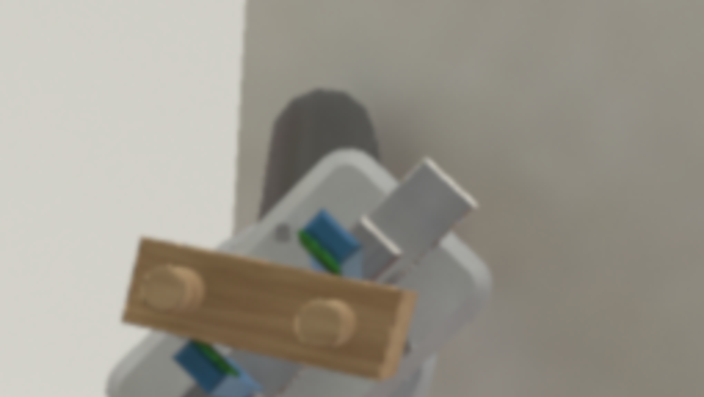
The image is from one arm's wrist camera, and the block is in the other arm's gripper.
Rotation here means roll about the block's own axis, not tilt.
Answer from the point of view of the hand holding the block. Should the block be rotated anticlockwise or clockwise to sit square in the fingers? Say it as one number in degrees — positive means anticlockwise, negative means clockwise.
31

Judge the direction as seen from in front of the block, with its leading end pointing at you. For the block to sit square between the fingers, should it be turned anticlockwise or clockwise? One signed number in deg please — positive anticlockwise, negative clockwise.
-31

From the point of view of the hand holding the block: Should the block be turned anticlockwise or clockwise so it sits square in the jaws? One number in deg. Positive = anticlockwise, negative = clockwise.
31

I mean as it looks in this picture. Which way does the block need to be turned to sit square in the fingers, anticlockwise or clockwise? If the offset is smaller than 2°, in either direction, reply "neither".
Clockwise
